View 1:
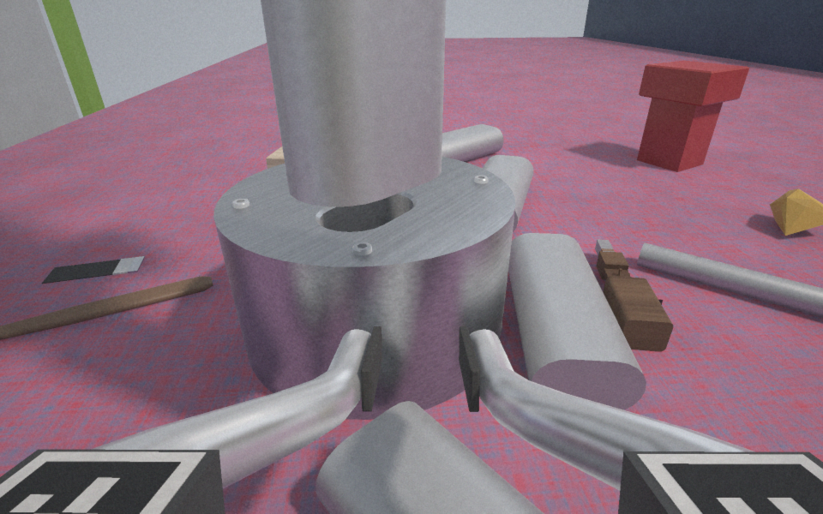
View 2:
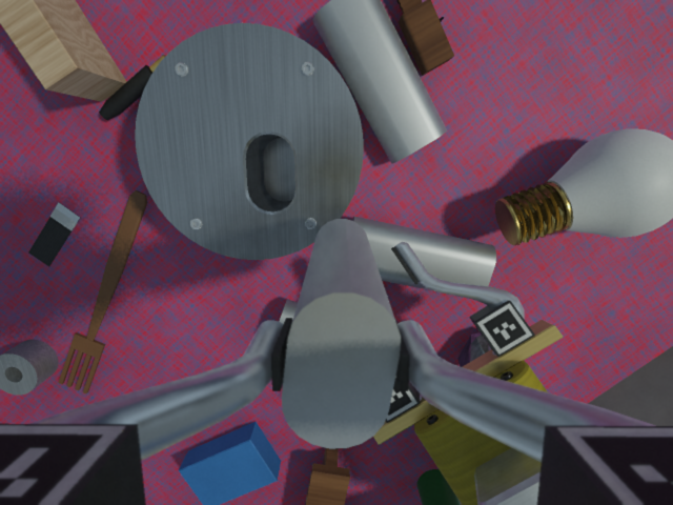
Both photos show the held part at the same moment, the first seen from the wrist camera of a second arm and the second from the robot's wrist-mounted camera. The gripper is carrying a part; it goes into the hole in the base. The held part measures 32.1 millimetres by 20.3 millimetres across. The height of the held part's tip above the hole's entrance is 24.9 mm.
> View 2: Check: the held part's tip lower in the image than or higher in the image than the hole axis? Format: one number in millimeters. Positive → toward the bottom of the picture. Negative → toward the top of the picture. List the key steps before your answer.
Leading end at [339, 260], hole at [270, 174]
Gap along the axis ≈ 24.9 mm
Pushed straight in, it lands at [339, 245]
Its miss has a component of 71.2 px toward the bottom of the picture
Scale that way ≈ 2.31 px/mm
Offset = 71.2 / 2.31 = 30.8 mm
So: 30.8

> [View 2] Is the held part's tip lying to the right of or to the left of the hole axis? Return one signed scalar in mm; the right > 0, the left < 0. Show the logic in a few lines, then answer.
Leading end at [339, 260], hole at [270, 174]
Gap along the axis ≈ 24.9 mm
Pushed straight in, it lands at [339, 245]
Its miss has a component of 67.8 px to the right
Scale that way ≈ 2.32 px/mm
Offset = 67.8 / 2.32 = 29.2 mm
So: 29.2

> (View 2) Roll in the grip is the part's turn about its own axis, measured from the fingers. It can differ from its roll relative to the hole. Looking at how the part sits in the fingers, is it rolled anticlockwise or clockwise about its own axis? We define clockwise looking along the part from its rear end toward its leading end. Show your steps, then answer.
Across its leading end, its midline runs from [313, 257] to [366, 263]
Square in the fingers, that would run from [312, 260] to [366, 260]
So it's rolled about 8° clockwise
So: Clockwise

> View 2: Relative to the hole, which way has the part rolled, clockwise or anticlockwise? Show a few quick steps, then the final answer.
Across its leading end, its midline runs from [313, 257] to [366, 263]
Matched to the hole, that would run from [312, 260] to [366, 260]
So it's rolled about 8° clockwise
So: Clockwise
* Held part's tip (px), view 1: [369, 177]
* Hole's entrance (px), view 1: [368, 208]
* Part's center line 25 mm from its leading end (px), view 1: [361, 34]
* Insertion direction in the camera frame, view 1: [0.00, 0.87, 0.48]
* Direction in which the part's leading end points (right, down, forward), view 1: [0.00, 0.87, 0.49]
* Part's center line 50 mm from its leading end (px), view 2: [339, 313]
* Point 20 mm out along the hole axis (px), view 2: [260, 176]
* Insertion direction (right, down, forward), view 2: [0.01, -0.25, 0.97]
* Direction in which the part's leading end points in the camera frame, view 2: [0.01, -0.25, 0.97]
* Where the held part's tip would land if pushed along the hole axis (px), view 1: [375, 284]

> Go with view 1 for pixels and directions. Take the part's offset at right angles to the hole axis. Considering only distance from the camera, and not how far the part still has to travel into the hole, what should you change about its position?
Move it farther from the camera

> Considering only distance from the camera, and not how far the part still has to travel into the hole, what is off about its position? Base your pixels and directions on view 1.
It is too close to the camera
